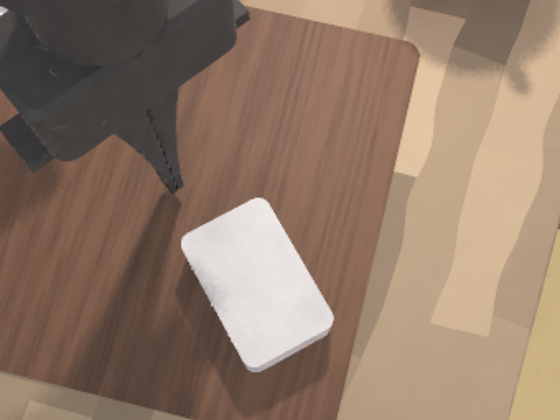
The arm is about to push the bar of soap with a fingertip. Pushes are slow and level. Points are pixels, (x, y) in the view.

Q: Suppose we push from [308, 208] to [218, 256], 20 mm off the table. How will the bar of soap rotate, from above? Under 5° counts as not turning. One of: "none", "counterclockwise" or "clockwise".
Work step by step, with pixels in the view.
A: In the view, it goes mostly left.
The center of mass is at [257, 285].
The push's line passes above the center of mass.
Pushing left, above the center of mass, turns it counterclockwise.
Answer: counterclockwise
